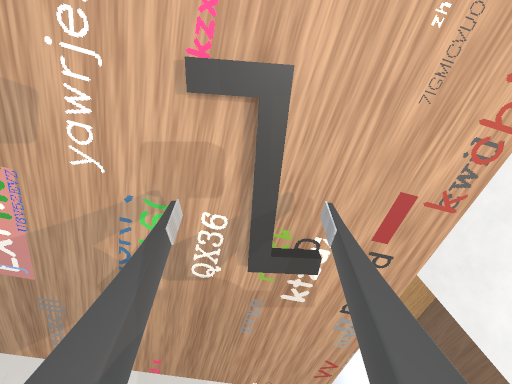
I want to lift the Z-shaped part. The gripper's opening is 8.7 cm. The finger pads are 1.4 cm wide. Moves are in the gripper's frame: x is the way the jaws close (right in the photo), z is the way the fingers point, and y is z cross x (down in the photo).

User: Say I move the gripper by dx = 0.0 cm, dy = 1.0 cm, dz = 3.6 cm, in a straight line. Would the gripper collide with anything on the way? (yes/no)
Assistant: yes

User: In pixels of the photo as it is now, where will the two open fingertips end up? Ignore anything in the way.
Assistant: (195, 182) and (309, 184)

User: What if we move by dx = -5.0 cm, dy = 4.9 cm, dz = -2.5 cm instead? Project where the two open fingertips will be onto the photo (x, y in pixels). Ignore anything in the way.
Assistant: (110, 285) and (241, 286)

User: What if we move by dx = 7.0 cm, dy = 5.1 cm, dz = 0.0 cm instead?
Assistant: (286, 256) and (399, 257)

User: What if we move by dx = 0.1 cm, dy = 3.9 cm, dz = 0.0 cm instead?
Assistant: (193, 246) and (312, 247)
